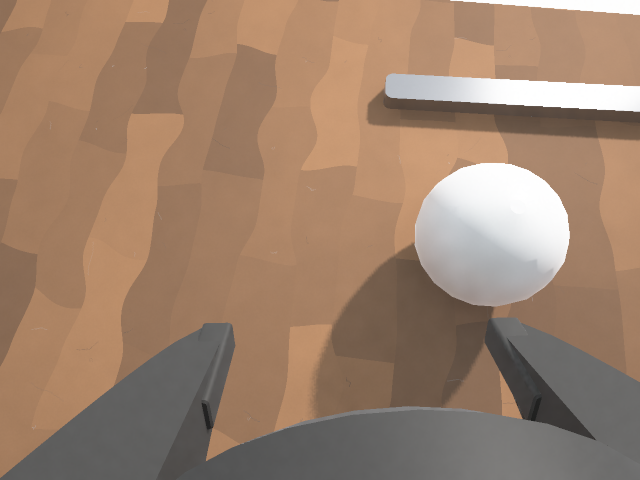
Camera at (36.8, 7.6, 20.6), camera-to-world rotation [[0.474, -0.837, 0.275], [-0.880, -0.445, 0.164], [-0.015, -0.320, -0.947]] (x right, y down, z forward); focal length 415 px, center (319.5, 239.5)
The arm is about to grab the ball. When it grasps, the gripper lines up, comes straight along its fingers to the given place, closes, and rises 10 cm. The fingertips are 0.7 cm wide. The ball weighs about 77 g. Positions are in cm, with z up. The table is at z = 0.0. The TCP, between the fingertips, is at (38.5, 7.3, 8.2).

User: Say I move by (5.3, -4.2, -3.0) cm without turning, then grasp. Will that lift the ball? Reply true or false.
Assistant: false
